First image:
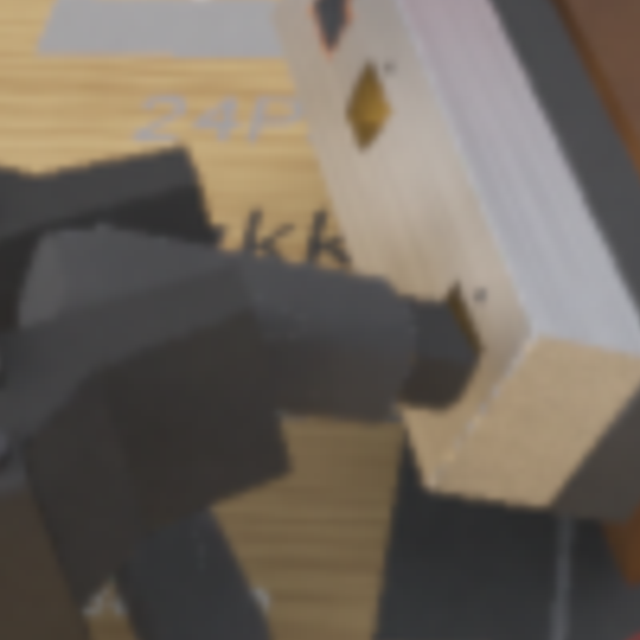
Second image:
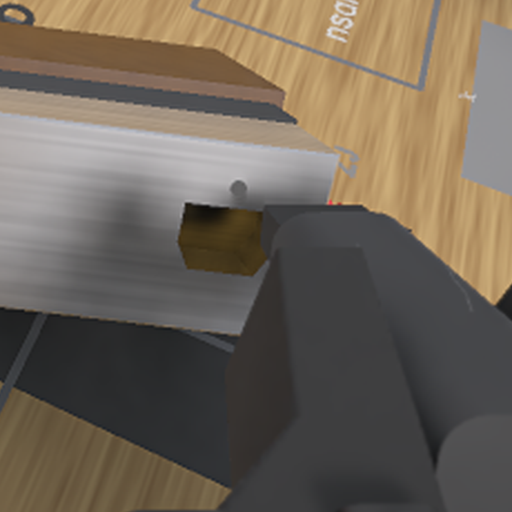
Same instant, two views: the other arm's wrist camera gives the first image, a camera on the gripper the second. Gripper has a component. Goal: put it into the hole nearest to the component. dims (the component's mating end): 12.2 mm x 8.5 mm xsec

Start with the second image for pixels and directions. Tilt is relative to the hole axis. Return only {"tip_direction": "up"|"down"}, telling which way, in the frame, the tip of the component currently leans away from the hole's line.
{"tip_direction": "up"}
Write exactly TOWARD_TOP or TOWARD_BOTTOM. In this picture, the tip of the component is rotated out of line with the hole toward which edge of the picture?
TOWARD_TOP
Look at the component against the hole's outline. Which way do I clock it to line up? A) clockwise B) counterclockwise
A
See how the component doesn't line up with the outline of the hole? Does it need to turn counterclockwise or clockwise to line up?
clockwise
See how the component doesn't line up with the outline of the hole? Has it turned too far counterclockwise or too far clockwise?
counterclockwise
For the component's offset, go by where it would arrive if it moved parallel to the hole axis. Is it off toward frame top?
Yes
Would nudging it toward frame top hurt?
Yes
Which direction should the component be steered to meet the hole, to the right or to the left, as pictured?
It should be steered to the left.
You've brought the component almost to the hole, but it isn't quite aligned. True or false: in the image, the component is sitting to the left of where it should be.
False
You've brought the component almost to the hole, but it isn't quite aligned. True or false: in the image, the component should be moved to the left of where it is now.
True
